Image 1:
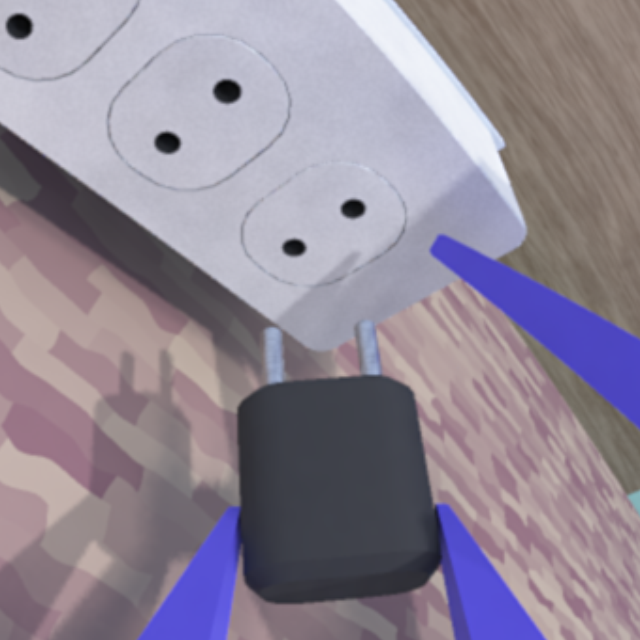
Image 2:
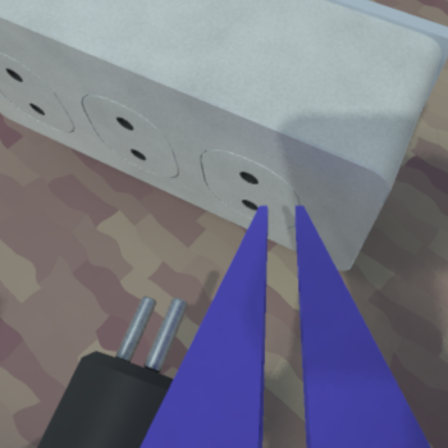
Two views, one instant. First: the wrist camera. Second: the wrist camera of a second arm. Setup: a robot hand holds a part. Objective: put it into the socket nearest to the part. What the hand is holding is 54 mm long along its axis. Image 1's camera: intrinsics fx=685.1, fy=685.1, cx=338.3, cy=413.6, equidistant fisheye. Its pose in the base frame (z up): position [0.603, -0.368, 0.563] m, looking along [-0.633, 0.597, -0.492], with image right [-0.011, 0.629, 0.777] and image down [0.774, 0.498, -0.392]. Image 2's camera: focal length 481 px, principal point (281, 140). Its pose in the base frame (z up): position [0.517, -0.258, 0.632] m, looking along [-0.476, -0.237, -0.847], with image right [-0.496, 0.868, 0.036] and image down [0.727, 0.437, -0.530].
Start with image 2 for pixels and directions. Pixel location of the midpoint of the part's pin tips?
(164, 299)
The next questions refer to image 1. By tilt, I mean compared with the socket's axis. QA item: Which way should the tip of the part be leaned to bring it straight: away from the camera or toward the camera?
The tip should be leaned 7° away from the camera.
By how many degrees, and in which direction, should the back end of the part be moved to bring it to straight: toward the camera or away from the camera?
7°, toward the camera
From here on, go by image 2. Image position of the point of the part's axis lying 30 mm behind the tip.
(110, 422)
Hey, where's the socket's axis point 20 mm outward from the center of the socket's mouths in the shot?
(218, 248)
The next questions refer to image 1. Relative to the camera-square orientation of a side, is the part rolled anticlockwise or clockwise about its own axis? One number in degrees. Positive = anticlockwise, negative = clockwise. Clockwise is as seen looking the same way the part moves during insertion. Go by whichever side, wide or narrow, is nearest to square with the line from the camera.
-2
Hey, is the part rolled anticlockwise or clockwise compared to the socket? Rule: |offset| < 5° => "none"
Clockwise
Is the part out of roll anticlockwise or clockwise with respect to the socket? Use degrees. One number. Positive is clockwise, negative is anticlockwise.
39
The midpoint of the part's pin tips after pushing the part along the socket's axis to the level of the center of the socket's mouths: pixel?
(314, 211)
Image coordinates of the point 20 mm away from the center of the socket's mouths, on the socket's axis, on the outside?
(325, 283)
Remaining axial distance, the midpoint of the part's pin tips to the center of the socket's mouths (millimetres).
39.0 mm
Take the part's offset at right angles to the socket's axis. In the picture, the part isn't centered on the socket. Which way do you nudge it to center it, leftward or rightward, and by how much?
Rightward, 1.9 mm
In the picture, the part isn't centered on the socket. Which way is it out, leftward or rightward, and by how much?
Leftward, 1.9 mm
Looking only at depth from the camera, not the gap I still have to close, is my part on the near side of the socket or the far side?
It's on the near side.
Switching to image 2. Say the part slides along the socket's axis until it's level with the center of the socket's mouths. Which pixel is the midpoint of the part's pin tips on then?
(233, 182)
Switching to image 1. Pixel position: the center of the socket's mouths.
(322, 228)
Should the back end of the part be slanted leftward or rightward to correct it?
It should be slanted leftward.
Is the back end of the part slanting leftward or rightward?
It slants rightward.
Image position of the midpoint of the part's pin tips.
(317, 328)
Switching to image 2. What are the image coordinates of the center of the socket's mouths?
(249, 192)
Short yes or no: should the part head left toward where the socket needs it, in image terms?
No
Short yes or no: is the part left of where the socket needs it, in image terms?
Yes
